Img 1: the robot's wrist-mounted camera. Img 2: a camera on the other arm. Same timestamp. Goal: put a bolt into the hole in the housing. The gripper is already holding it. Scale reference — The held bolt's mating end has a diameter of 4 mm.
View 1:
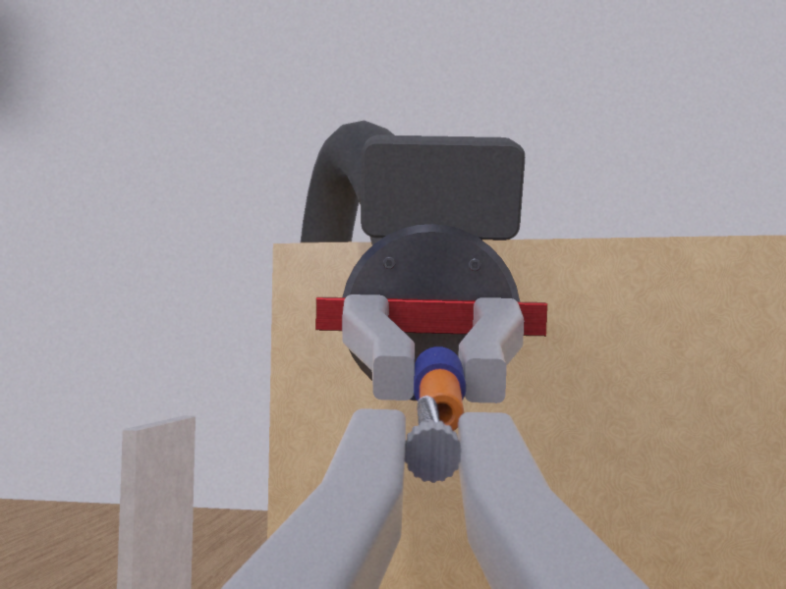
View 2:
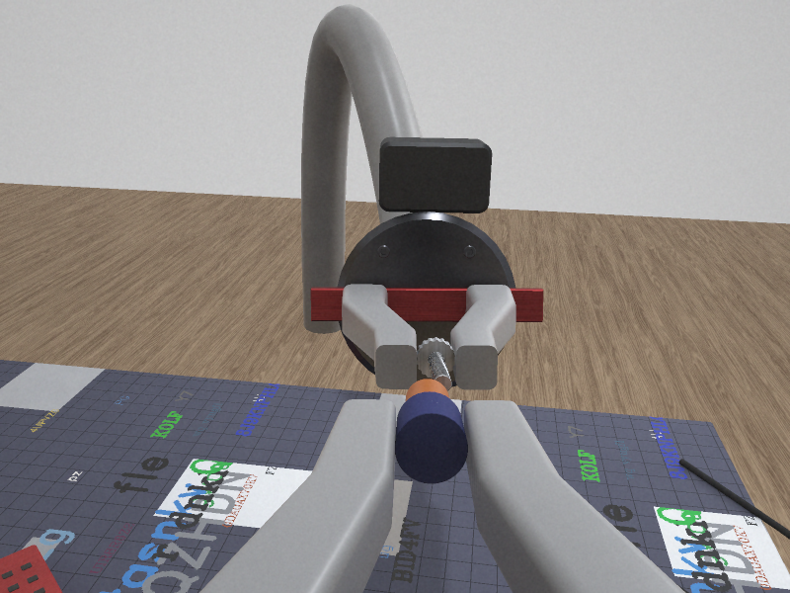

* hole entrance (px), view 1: [442, 414]
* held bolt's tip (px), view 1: [426, 404]
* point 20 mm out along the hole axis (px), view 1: [445, 455]
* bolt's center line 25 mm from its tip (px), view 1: [432, 454]
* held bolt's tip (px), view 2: [442, 384]
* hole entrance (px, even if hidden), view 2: [427, 399]
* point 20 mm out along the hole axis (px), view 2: [425, 376]
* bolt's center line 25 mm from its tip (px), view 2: [435, 356]
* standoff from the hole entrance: 2 mm
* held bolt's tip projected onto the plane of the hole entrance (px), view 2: [443, 386]
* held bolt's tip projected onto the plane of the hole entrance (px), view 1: [426, 400]
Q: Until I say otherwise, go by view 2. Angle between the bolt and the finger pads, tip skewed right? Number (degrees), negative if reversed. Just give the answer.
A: 2
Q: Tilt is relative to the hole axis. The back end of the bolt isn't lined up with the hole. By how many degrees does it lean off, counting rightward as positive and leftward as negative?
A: -2°
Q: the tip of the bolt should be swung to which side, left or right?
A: left
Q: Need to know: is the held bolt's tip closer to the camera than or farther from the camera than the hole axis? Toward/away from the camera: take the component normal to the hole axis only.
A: closer
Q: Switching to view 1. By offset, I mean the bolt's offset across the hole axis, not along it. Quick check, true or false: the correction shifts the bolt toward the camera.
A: False
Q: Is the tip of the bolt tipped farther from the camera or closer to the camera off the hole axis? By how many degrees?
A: farther, 1 degree
